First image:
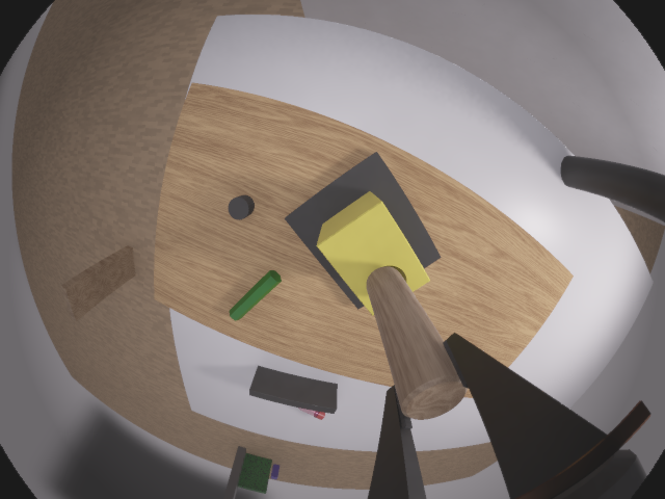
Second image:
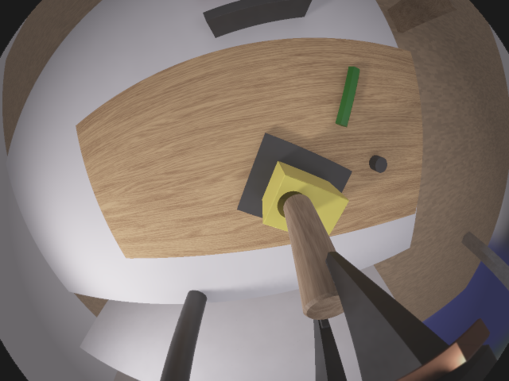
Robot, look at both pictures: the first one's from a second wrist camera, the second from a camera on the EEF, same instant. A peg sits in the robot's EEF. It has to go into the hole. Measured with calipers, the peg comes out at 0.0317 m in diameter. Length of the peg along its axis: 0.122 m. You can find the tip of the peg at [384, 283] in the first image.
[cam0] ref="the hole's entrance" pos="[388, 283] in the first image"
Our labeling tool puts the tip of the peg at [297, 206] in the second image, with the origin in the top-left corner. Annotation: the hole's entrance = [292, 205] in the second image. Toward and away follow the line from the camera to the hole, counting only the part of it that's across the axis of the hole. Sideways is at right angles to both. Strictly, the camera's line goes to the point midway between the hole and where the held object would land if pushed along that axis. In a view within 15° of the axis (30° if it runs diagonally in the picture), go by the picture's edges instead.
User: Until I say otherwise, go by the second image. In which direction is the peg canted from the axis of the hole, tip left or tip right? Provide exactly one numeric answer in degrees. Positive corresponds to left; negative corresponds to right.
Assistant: -1.7
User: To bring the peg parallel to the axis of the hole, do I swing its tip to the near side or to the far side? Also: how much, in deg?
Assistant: far side, 2.8°
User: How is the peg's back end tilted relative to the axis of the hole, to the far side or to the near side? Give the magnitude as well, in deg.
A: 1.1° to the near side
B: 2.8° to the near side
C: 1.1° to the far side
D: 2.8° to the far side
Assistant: D
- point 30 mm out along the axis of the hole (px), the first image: [395, 301]
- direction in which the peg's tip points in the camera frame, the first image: [-0.01, -0.34, 0.94]
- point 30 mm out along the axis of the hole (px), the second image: [297, 218]
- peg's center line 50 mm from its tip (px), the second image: [307, 234]
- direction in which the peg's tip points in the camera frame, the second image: [0.03, -0.43, 0.90]
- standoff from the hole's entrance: 4.0 mm
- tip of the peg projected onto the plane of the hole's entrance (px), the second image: [297, 205]
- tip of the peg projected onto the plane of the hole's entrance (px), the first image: [383, 280]
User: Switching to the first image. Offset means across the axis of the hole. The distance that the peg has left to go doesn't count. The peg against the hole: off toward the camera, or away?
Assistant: toward the camera
